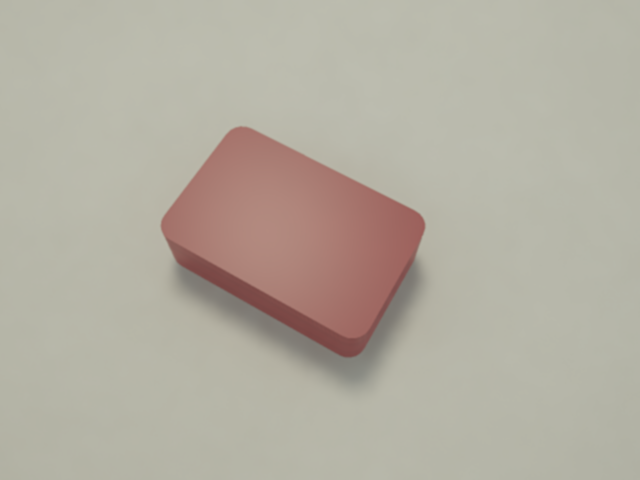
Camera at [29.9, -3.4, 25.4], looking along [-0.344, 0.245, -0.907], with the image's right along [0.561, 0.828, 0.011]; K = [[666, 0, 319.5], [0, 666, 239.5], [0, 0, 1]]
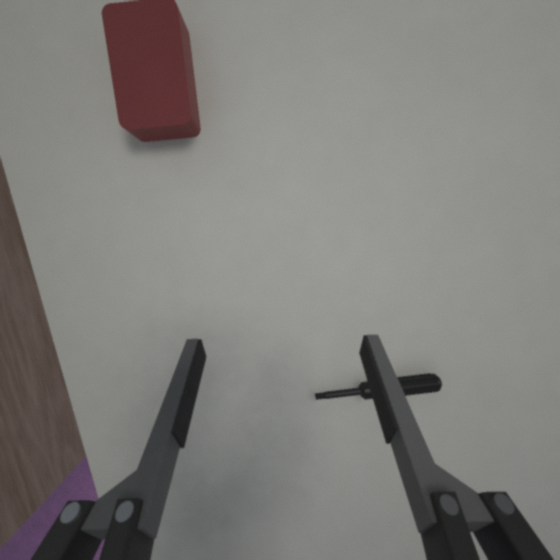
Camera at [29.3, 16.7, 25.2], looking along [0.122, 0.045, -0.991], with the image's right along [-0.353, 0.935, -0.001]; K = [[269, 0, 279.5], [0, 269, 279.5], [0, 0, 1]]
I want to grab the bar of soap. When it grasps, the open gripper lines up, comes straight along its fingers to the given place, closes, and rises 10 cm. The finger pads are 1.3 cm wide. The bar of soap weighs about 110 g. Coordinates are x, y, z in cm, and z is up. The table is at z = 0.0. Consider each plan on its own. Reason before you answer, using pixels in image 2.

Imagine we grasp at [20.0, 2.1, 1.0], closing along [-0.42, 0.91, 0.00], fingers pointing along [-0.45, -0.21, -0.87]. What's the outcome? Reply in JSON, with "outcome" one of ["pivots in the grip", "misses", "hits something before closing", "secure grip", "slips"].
Open fingertips: [110, 79] and [201, 72]
Their height above the table: 1.0 cm
Way in: clear.
The fingers overlap it by 2.2 cm from their tips.
Width at the pads: 5.7 cm
Once gripped, the pads press on it head-on.
Weight: about 110 g
Center of mass: [155, 76]
The pads can hold that.
Answer: {"outcome": "secure grip"}

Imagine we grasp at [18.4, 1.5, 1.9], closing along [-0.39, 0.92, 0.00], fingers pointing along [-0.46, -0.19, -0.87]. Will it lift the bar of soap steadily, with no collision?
Open fingertips: [100, 45] and [196, 41]
Their height above the table: 1.9 cm
Way in: clear.
The fingers overlap it by 1.2 cm from their tips.
Width at the pads: 5.8 cm
Once gripped, the pads press on it head-on.
Weight: about 110 g
Center of mass: [155, 76]
The pads can hold that.
Answer: Yes.

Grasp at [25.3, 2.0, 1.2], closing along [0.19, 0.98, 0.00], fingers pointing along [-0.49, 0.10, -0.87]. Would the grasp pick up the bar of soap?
Open fingertips: [93, 111] and [174, 161]
Their height above the table: 1.2 cm
Way in: clear.
The fingers overlap it by 1.1 cm from their tips.
They meet a corner or a slope.
That's too steep for friction to hold.
Answer: No.

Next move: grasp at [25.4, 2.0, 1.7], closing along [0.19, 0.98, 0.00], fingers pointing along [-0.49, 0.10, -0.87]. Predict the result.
Open fingertips: [90, 110] and [172, 161]
Their height above the table: 1.7 cm
Way in: clear.
The fingers overlap it by 0.7 cm from their tips.
They only catch its edge, so the first finger pushes it aside.
Answer: A finger catches its edge, and pushes it aside.

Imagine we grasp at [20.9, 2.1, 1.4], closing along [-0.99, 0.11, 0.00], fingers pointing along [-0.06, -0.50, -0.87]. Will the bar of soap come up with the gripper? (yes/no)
Open fingertips: [131, 127] and [168, 37]
Their height above the table: 1.4 cm
Way in: a finger hits the bar of soap at [180, 32].
Answer: no
